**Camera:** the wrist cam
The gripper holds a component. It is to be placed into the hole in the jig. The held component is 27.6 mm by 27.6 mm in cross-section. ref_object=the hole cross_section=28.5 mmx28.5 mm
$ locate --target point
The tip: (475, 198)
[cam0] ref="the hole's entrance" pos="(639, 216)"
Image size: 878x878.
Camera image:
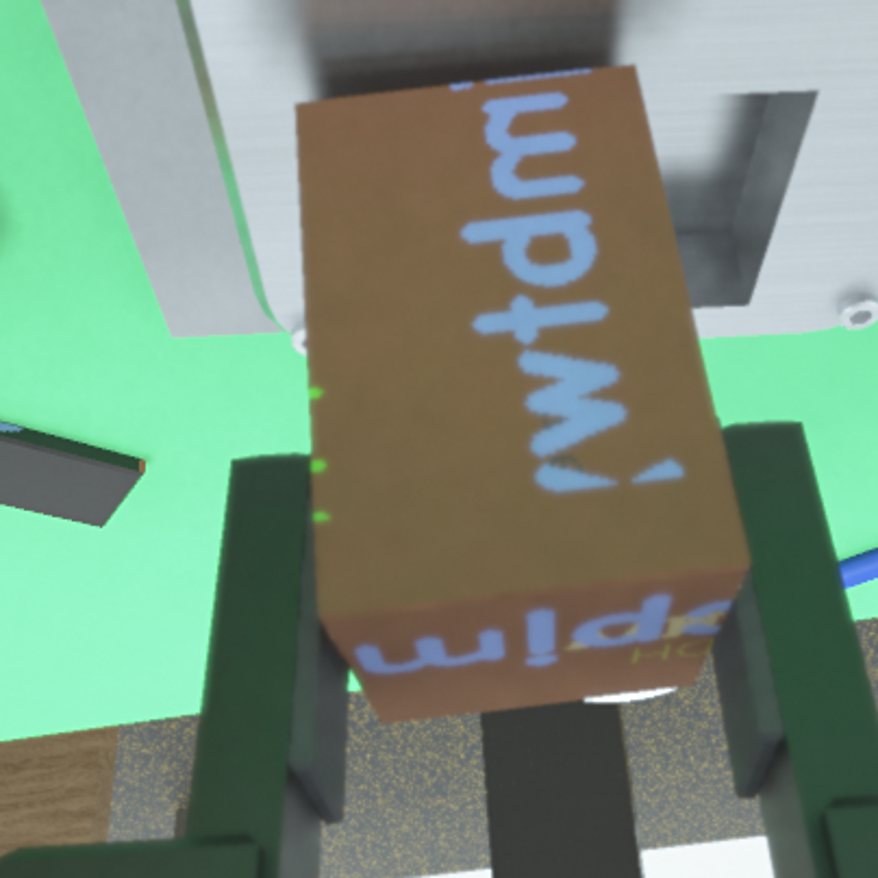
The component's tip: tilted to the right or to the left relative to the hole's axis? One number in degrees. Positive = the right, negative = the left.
-1
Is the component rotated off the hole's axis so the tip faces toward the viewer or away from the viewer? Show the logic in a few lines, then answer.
Tip at (475, 198)
30 mm back along its center line: (514, 487)
If it were straight, that would be at (500, 472)
The difference has a component of 17.9 px away from the viewer
At about 6.69 px/mm, that's 17.9 / 6.69 = 2.7 mm
Its rear end leans asin(2.7 / 30) = 5° that way, so its tip points toward the viewer
So: toward
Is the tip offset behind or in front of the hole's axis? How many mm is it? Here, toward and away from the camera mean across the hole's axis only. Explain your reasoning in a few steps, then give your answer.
Tip at (475, 198), hole at (639, 216)
Gap along the axis ≈ 2.9 mm
Pushed straight in, it lands at (473, 176)
Its miss has a component of 67.7 px toward the viewer
Scale that way ≈ 7.75 px/mm
Offset = 67.7 / 7.75 = 8.7 mm
So: in front, 8.7 mm
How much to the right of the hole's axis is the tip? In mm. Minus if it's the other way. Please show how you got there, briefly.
Tip at (475, 198), hole at (639, 216)
Gap along the axis ≈ 2.9 mm
Pushed straight in, it lands at (473, 176)
Its miss has a component of 158.9 px to the left
Scale that way ≈ 10.39 px/mm
Offset = 158.9 / 10.39 = 15.3 mm
So: -15.3
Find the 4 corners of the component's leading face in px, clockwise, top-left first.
(294, 100), (634, 61), (614, 274), (351, 305)
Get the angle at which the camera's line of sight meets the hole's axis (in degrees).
46°
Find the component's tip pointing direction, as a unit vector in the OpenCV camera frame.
[-0.12, -0.90, 0.42]
